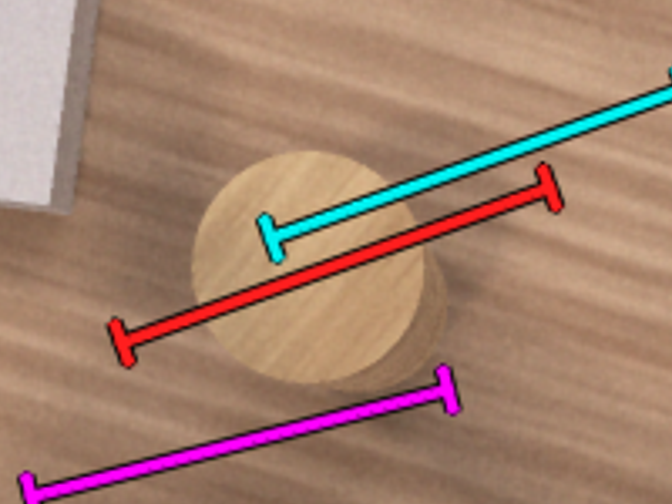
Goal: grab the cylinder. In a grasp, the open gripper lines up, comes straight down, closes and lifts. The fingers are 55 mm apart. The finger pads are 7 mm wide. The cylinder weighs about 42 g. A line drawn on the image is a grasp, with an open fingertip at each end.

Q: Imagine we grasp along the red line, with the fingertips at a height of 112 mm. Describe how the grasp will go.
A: It's held firmly, and lifts cleanly.
